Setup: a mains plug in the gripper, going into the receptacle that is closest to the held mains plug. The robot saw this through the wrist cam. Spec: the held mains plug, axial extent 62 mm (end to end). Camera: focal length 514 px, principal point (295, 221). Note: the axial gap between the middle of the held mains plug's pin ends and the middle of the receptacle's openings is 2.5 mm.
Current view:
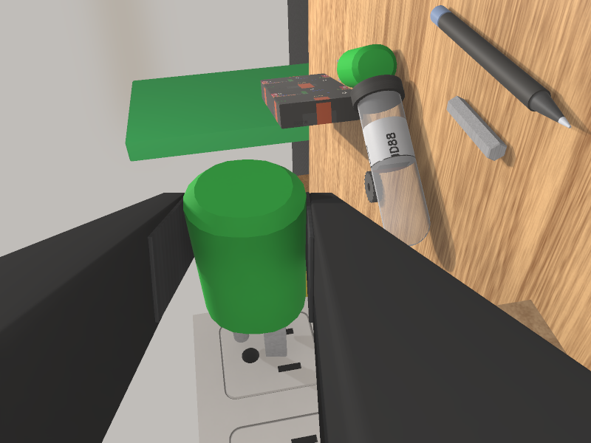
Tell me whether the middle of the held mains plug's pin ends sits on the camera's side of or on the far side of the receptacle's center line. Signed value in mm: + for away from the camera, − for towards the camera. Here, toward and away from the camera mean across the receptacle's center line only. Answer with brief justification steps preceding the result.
Tip at (260, 336), receptacle at (269, 352)
Gap along the axis ≈ 2.5 mm
Pushed straight in, it lands at (261, 341)
Its miss has a component of 11.9 px away from the camera
Scale that way ≈ 2.75 px/mm
Offset = 11.9 / 2.75 = 4.3 mm
Answer: 4.3

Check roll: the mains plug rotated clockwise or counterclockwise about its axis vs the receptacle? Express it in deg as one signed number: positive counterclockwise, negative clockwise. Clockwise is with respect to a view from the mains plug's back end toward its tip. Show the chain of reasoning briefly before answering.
Across its tip, its midline runs from (234, 336) to (286, 336)
Matched to the receptacle, that would run from (234, 341) to (286, 332)
So it's rolled about 11° clockwise
Answer: -11

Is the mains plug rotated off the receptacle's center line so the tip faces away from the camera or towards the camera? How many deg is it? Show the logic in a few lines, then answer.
If it were straight, the mains plug would be seen about 35° from end-on
It's seen about 32° from end-on
Its back end leans 35 - 32 = 3° towards the camera, so its tip points away from the camera
Answer: 3° away
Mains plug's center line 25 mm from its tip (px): (255, 288)
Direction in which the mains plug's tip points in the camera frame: [0.01, 0.70, 0.72]
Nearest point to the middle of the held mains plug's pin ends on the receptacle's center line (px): (269, 347)
